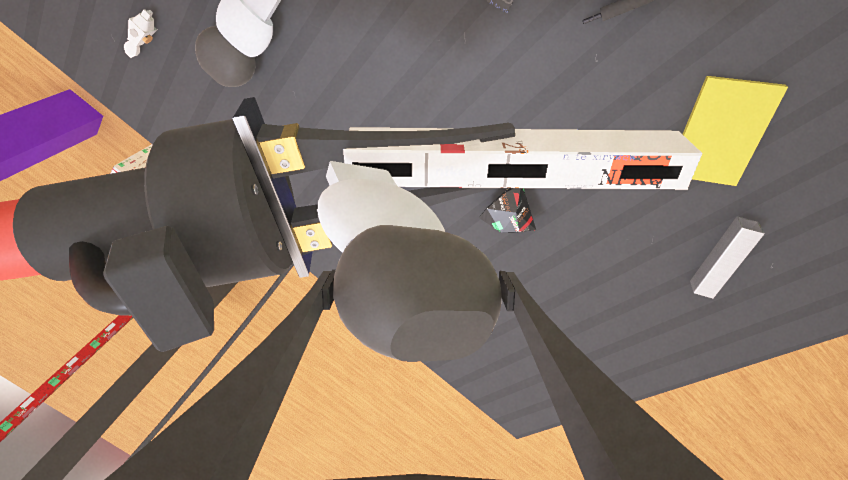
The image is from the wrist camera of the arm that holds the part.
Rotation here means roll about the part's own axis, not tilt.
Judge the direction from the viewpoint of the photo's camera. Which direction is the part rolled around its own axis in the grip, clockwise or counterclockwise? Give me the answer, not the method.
Clockwise

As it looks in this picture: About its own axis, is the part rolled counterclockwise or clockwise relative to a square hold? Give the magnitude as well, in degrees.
20° clockwise

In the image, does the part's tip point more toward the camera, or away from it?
Away

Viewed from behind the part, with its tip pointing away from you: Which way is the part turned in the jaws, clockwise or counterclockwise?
Clockwise

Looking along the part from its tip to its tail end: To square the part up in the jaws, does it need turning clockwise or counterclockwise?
Clockwise
